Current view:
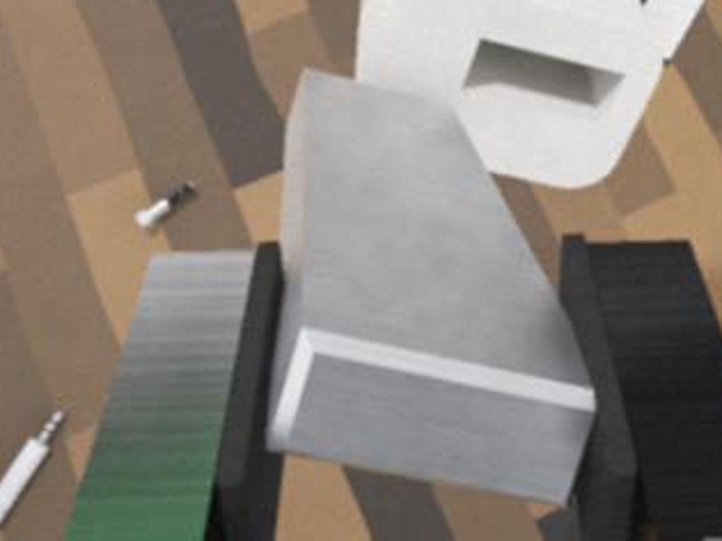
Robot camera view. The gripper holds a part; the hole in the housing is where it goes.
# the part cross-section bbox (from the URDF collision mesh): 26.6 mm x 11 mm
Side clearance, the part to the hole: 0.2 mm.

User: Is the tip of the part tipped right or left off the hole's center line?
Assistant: Left
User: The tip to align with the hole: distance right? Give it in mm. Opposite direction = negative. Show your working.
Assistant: Tip at (369, 114), hole at (543, 82)
Gap along the axis ≈ 3.2 mm
Pushed straight in, it lands at (370, 104)
Its miss has a component of 174.1 px left
Scale that way ≈ 5.69 px/mm
Offset = 174.1 / 5.69 = 30.6 mm
Answer: 30.6
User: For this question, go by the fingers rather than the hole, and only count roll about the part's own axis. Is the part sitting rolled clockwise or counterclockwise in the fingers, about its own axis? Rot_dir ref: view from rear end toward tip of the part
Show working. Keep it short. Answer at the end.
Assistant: Across its tip, its midline runs from (301, 97) to (435, 131)
Square in the fingers, that would run from (299, 118) to (438, 111)
So it's rolled about 18° clockwise
Answer: Clockwise
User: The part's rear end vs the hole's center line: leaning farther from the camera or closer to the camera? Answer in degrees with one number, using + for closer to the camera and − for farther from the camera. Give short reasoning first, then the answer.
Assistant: If it were straight, the part would be seen about 36° from end-on
It's seen about 17° from end-on
Its rear end leans 36 - 17 = 19° closer to the camera, so its tip points farther from the camera
Answer: 19
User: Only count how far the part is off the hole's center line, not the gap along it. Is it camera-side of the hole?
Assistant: No.
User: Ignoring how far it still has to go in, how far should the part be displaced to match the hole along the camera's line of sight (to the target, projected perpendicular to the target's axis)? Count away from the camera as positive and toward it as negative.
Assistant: -1.6 mm
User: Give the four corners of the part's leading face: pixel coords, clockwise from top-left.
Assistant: (308, 74), (442, 108), (428, 154), (295, 121)
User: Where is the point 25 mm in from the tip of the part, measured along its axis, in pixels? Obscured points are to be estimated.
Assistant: (380, 161)
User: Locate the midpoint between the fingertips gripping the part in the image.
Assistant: (422, 302)
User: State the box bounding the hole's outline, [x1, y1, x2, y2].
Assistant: [459, 37, 626, 125]
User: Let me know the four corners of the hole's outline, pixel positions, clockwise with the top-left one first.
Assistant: (480, 37), (626, 74), (602, 125), (459, 90)
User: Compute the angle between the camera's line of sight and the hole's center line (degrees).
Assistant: 35
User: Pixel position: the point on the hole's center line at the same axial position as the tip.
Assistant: (545, 92)
